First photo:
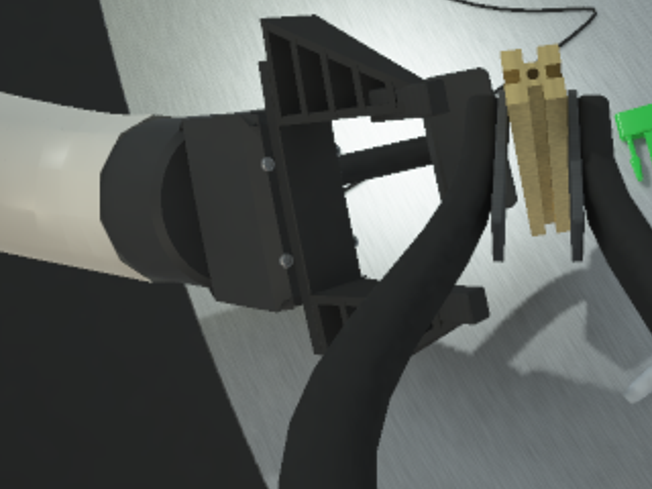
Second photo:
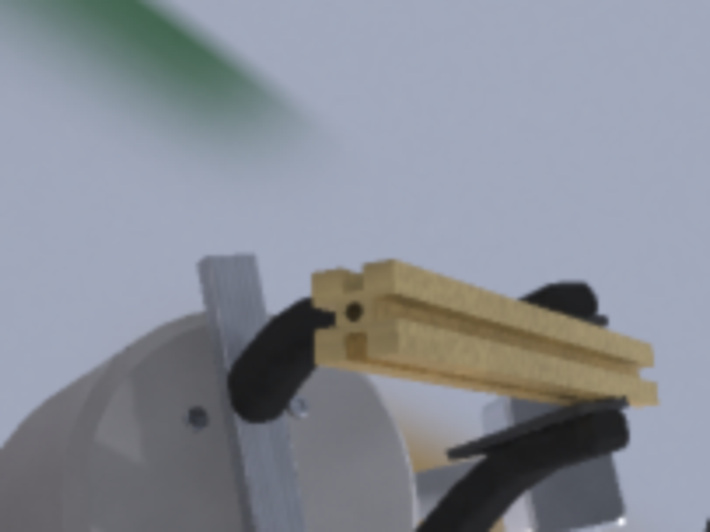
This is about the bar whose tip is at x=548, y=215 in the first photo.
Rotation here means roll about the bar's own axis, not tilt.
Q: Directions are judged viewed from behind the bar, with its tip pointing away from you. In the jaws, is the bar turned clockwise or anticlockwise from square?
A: anticlockwise
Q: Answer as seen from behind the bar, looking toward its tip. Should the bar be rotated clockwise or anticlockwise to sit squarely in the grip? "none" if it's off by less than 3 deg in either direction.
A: clockwise
